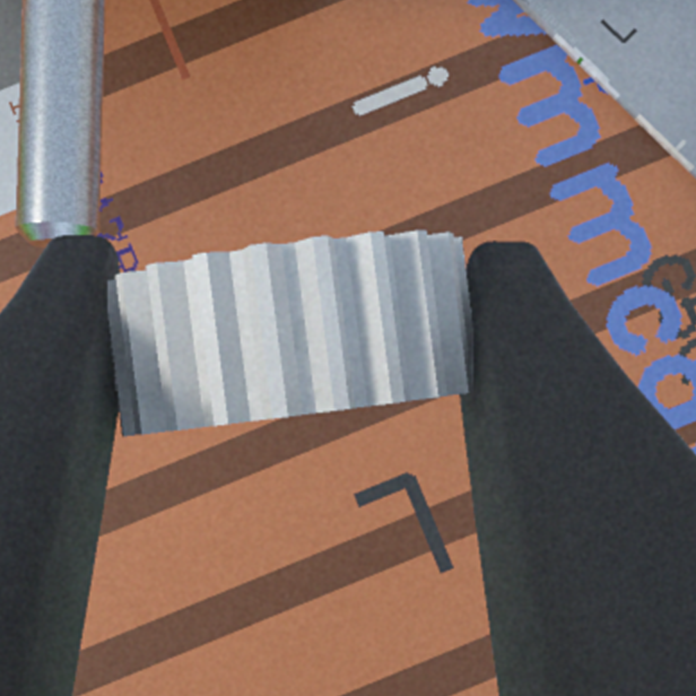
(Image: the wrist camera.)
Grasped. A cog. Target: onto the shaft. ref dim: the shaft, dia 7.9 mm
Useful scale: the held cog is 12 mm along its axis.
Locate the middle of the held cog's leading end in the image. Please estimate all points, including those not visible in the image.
(281, 264)

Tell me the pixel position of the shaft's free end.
(57, 244)

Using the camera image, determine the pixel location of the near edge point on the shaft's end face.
(55, 238)

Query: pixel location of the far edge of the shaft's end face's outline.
(59, 249)

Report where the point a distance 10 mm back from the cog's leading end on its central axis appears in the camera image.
(297, 390)

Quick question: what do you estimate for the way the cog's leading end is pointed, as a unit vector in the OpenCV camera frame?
[-0.13, -0.99, 0.01]

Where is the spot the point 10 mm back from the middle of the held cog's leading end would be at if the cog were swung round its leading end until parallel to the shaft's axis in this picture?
(279, 390)

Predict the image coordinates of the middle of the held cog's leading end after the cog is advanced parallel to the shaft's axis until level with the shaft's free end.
(282, 200)

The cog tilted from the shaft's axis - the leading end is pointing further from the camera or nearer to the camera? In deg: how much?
3 degrees nearer

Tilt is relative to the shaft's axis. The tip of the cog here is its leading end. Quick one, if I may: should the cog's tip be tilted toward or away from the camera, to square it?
Away

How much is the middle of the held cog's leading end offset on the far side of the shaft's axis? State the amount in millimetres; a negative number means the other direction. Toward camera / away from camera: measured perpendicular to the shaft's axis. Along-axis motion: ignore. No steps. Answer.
-22.0

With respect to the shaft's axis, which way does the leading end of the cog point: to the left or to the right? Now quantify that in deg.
8 degrees left

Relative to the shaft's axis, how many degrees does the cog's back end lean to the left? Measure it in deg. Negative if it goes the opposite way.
-8
